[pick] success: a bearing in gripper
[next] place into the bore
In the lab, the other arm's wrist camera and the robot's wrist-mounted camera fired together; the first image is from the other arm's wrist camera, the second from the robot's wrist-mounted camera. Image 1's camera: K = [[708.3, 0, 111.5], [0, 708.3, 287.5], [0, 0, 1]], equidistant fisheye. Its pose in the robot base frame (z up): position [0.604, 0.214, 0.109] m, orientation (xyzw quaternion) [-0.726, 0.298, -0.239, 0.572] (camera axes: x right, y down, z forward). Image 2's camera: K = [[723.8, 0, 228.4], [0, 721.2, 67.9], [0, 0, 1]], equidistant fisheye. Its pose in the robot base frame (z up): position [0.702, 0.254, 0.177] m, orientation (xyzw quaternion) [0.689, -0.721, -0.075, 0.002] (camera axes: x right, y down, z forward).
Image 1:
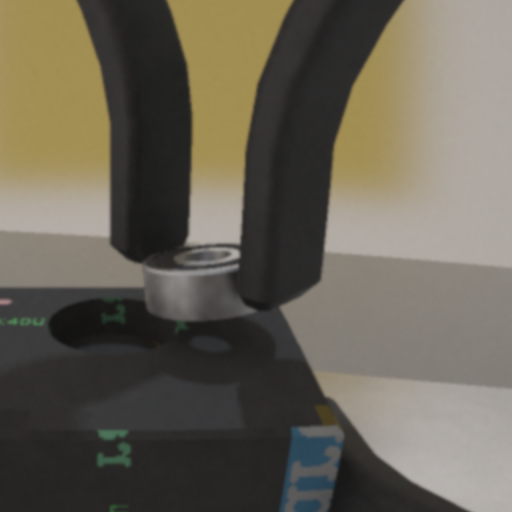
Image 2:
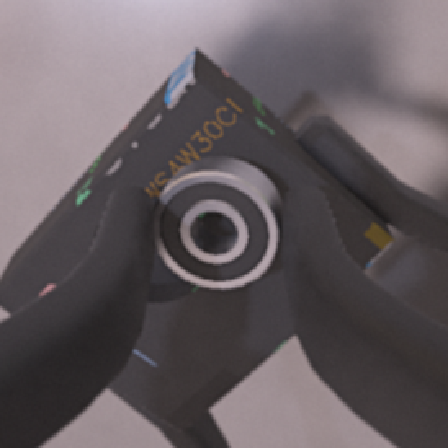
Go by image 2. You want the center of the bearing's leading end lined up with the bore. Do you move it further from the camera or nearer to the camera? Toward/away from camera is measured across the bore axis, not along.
further
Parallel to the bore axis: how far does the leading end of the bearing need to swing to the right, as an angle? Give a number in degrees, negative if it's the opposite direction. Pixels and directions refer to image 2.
-10
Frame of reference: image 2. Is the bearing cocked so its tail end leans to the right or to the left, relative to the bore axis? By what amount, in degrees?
10 degrees left
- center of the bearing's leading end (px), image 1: (211, 299)
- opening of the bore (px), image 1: (113, 323)
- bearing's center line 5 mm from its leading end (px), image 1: (207, 261)
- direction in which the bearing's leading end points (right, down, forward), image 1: [0.12, 0.96, 0.25]
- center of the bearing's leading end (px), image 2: (222, 214)
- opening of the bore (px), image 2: (152, 252)
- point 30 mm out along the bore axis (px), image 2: (129, 380)
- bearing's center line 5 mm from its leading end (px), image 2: (214, 231)
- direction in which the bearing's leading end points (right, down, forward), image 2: [0.17, -0.22, 0.96]
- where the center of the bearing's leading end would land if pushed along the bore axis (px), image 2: (221, 201)
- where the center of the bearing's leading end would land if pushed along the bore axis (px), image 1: (209, 330)
